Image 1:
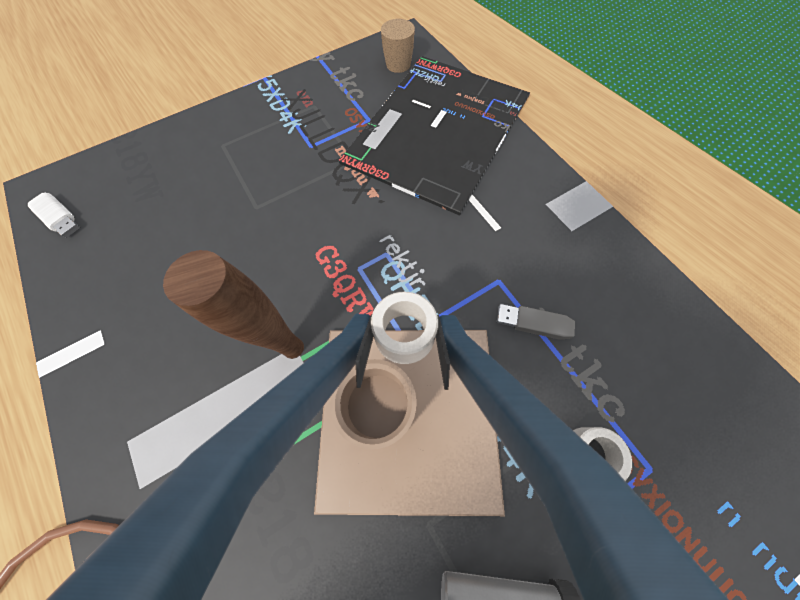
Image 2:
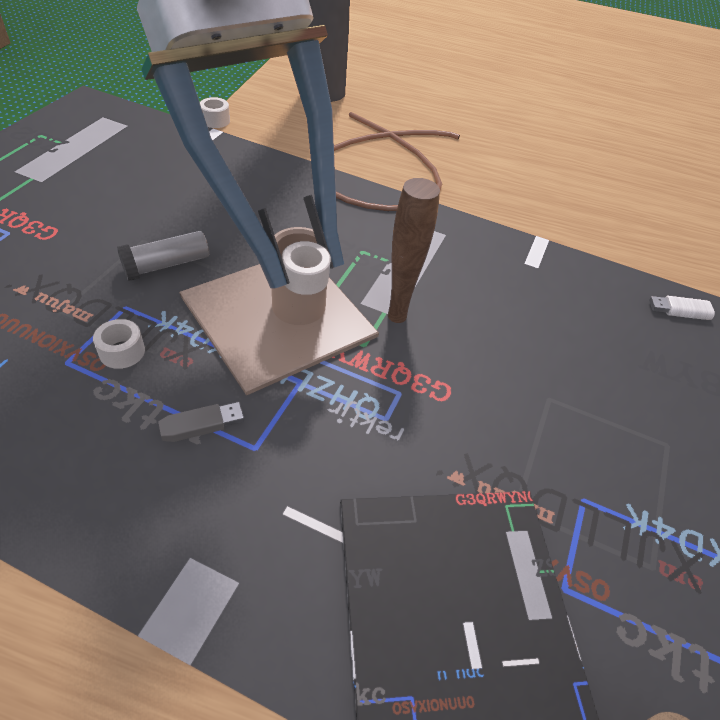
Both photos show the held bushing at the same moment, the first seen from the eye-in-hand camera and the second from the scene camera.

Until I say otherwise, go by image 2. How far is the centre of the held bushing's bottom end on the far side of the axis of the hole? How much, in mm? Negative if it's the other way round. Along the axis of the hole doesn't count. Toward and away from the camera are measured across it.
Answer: -33
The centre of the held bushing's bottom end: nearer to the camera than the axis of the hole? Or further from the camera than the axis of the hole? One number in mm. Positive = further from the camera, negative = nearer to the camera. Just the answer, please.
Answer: -33
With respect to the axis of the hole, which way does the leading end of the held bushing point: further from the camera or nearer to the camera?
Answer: Further
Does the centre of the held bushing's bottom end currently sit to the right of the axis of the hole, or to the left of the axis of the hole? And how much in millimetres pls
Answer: Right, 4 mm
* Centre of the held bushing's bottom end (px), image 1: (404, 334)
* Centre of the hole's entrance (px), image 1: (373, 402)
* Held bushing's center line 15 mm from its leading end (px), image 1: (404, 322)
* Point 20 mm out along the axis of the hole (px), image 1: (368, 397)
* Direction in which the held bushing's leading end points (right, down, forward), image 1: [0.02, 0.42, 0.91]
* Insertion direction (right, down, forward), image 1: [0.02, 0.37, 0.93]
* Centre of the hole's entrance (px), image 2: (299, 245)
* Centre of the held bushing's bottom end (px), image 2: (305, 277)
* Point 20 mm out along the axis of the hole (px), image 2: (300, 219)
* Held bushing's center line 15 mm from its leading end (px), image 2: (306, 258)
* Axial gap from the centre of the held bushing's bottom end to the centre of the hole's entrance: 2 mm
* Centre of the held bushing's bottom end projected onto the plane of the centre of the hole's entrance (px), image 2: (305, 280)
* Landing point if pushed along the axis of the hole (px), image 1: (404, 335)
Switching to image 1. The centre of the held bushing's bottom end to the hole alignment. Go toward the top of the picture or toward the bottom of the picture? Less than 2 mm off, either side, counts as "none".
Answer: Down
